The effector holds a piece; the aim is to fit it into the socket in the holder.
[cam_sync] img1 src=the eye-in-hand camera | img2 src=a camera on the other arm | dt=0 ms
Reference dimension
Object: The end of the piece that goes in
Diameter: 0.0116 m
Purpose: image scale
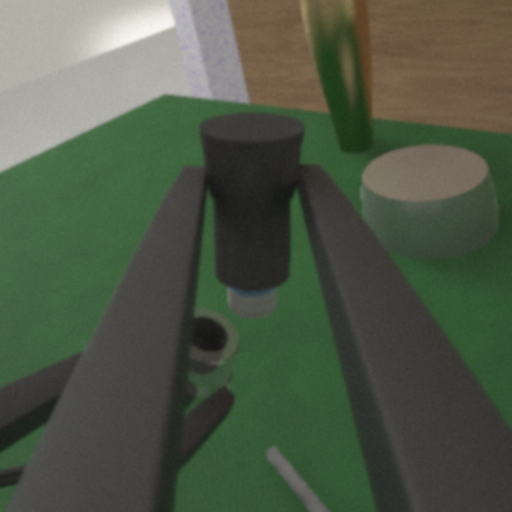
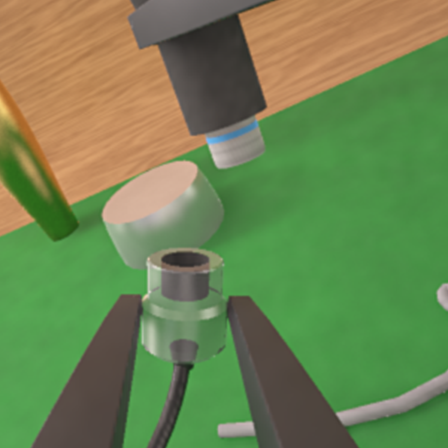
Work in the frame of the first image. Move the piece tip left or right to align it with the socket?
Left

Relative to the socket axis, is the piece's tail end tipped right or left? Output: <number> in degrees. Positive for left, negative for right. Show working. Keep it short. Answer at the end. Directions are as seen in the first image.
Leading end at [252, 304]
30 mm back along its center line: [252, 187]
If it were straight, that would be at [294, 206]
The difference has a component of 46.8 px left
At about 4.56 px/mm, that's 46.8 / 4.56 = 10.3 mm
Its tail end leans asin(10.3 / 30) = 20° that way, so its leading end points right
Final answer: 20

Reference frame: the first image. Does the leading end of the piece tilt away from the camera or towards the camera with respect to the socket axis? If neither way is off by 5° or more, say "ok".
Towards

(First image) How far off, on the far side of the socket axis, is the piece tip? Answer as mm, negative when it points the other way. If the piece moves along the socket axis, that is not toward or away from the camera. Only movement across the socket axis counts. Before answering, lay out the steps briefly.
The first image: leading end at [252, 304], socket at [207, 334]
The second image: leading end at [241, 158], socket at [185, 259]
Let g be the gap along the axis, d the offset away from the first image's camera, and s the offset to the right in the first image
s ≈ 7.9 mm
In the first image it looks 10.1 mm out along the axis: 0.7 g + 0.72 d - 0.02 s = 10.1
In the second image it looks 22.7 mm out along the axis: 0.95 g + 0.29 d + 0.14 s = 22.7
Solving: g = 26.1 mm, d = -11.2 mm
Final answer: -11.2
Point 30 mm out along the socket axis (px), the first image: [238, 252]
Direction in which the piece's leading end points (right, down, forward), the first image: [0.01, 0.97, 0.25]
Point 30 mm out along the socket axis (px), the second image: [187, 137]
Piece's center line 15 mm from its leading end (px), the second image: [218, 93]
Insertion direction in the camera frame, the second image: [-0.01, 0.96, 0.29]
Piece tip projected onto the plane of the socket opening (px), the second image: [235, 268]
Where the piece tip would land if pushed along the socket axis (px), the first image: [221, 376]
